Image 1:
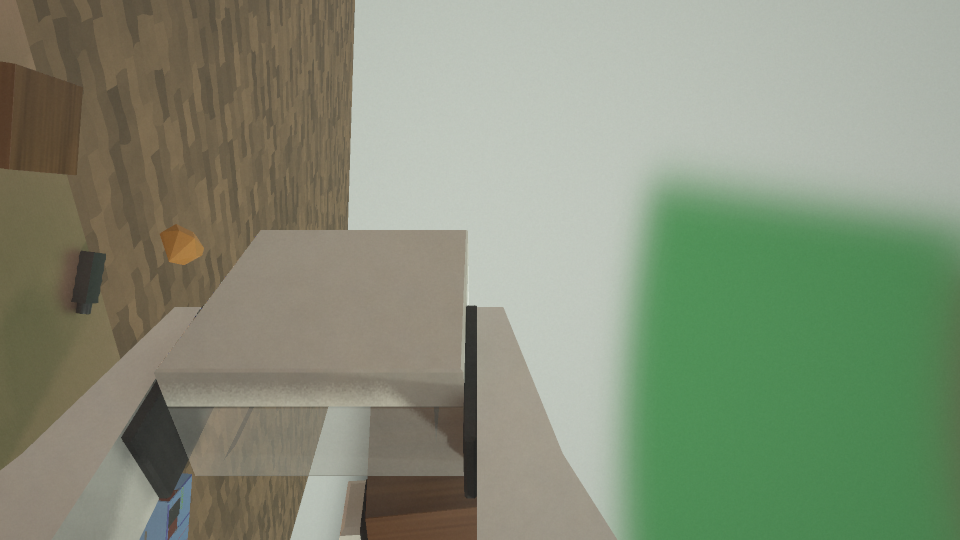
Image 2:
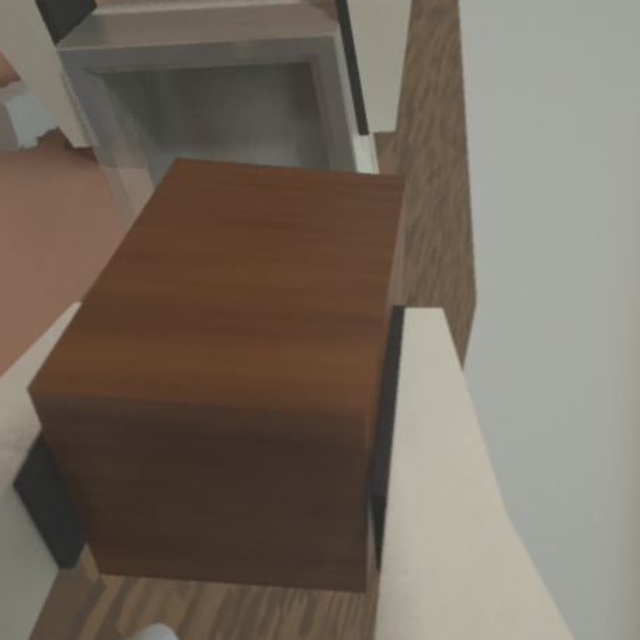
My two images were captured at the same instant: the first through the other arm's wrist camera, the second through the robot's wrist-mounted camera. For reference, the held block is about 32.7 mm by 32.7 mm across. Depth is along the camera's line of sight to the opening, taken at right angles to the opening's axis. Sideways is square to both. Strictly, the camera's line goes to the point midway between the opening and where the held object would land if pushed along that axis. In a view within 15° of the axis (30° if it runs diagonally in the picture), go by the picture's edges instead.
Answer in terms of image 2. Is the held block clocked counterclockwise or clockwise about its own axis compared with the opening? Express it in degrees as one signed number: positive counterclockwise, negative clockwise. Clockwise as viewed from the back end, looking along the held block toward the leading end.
-8
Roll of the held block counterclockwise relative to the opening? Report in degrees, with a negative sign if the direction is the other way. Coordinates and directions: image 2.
-8
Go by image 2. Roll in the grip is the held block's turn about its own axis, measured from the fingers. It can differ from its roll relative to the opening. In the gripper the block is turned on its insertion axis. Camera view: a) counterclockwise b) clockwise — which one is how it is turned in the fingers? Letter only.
b
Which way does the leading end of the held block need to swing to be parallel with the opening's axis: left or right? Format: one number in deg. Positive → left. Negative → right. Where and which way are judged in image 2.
1
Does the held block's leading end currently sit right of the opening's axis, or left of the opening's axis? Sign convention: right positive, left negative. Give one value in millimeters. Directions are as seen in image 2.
15.8
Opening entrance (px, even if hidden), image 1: [356, 383]
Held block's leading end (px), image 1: [439, 448]
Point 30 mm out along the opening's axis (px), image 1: [371, 478]
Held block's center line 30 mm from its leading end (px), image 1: [440, 526]
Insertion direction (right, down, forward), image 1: [0.00, -0.86, -0.51]
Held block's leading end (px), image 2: [298, 258]
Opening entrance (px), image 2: [227, 166]
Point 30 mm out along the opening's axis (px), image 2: [177, 270]
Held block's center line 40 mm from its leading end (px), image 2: [228, 470]
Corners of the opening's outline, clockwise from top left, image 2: [95, 78], [308, 66], [341, 242], [159, 250]
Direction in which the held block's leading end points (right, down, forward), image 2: [0.03, -0.61, 0.79]
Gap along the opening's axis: 23.5 mm
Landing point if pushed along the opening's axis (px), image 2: [320, 178]
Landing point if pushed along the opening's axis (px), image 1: [435, 371]
